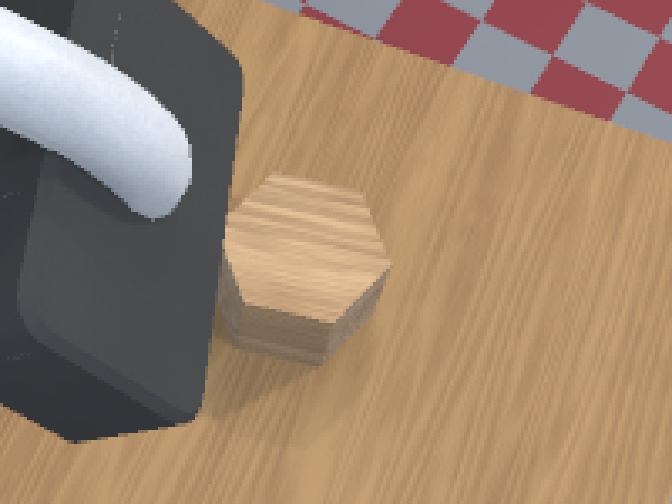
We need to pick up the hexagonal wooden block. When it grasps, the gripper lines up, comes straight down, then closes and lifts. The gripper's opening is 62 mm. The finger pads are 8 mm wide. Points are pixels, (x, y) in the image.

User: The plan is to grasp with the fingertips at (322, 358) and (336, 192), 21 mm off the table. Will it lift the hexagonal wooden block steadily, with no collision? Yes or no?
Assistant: Yes
